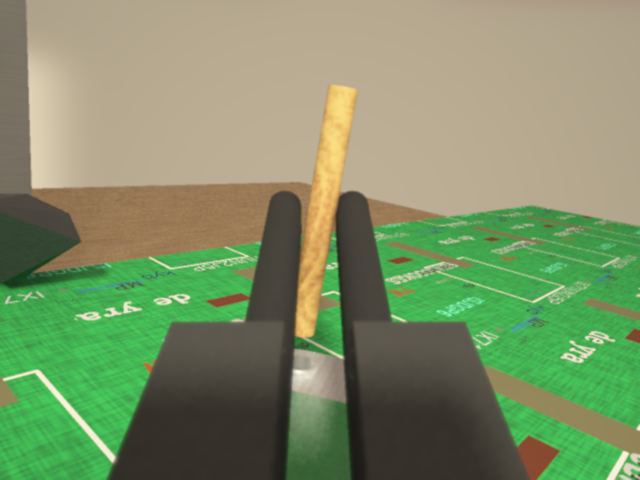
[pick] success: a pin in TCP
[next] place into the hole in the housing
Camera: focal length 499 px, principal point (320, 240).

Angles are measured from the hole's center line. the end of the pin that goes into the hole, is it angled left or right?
left
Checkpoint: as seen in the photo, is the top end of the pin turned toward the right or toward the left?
right
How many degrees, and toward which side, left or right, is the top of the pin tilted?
3.7 degrees, right
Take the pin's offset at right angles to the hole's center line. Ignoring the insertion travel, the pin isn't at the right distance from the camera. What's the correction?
Bring it closer to the camera.
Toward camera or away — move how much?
4.3 mm toward the camera.
